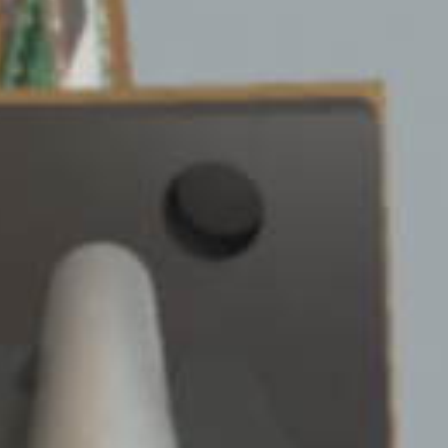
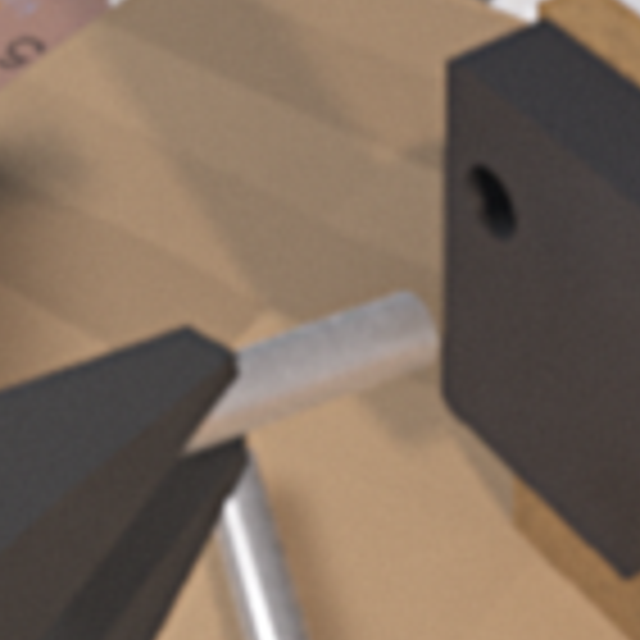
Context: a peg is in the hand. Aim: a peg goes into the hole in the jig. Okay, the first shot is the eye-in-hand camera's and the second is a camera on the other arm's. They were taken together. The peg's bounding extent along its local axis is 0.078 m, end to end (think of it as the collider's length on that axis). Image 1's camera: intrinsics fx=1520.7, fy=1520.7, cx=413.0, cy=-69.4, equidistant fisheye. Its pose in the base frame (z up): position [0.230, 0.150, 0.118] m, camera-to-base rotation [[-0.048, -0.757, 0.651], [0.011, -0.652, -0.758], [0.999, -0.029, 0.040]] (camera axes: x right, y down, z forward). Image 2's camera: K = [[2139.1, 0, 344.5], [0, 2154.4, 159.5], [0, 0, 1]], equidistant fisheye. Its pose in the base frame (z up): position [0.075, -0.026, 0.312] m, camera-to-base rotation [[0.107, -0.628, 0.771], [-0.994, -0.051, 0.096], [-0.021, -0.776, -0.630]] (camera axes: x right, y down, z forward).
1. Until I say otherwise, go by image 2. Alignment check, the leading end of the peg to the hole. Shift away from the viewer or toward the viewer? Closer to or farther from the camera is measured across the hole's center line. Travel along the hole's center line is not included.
Toward
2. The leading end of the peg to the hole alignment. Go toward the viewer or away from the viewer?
Toward
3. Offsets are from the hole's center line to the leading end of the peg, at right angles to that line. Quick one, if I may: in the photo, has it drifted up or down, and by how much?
Down, 12 mm
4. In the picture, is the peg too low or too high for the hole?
It's too low in the picture.
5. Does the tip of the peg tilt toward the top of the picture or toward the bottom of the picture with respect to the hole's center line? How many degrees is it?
Down, 6°
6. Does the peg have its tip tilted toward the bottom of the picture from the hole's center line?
Yes
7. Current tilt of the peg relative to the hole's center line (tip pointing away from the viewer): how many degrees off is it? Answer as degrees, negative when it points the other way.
7
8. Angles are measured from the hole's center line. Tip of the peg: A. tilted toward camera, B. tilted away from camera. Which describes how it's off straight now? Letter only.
B
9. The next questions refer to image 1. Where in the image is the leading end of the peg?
(101, 293)
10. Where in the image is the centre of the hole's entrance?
(213, 211)
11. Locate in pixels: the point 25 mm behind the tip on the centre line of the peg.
(101, 350)
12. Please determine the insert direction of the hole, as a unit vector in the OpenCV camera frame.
[-0.04, 0.00, 1.00]
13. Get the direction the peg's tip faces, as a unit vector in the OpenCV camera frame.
[-0.20, 0.00, 0.98]
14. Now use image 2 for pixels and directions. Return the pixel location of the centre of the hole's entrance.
(490, 202)
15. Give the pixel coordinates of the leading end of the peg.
(413, 329)
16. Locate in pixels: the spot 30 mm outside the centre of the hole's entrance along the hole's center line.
(330, 280)
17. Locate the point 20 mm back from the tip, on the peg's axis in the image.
(305, 368)
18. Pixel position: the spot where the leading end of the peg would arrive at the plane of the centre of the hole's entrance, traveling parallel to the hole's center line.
(512, 279)
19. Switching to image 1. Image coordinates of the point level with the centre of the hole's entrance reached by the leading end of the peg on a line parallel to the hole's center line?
(125, 258)
